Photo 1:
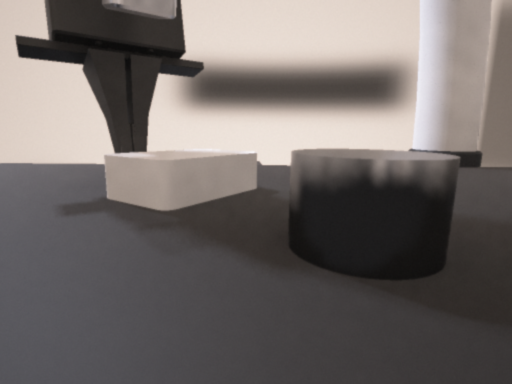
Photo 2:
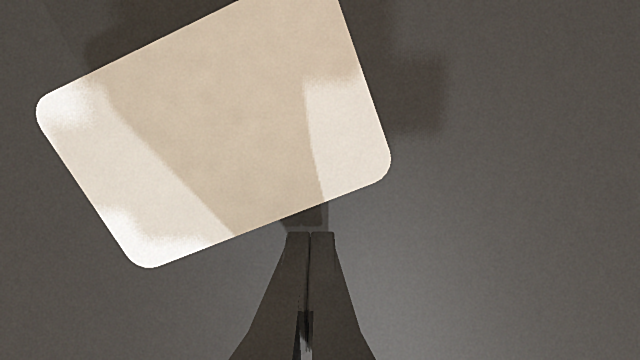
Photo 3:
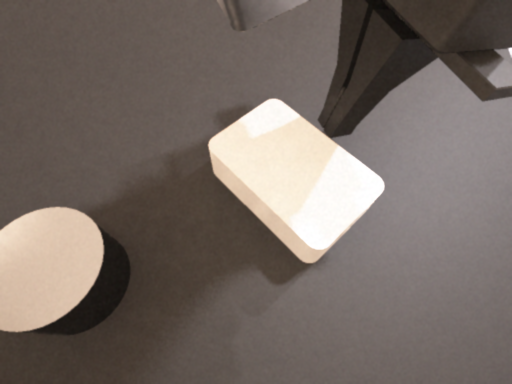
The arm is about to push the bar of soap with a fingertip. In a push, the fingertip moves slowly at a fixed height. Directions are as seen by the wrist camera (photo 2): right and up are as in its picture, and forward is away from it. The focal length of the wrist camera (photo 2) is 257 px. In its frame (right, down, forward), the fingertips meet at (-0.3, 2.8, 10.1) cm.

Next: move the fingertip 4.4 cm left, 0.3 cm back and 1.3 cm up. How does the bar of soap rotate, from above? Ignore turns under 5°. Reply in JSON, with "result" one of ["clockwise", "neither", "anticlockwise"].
{"result": "clockwise"}

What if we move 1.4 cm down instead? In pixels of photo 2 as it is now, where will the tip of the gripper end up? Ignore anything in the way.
(311, 286)
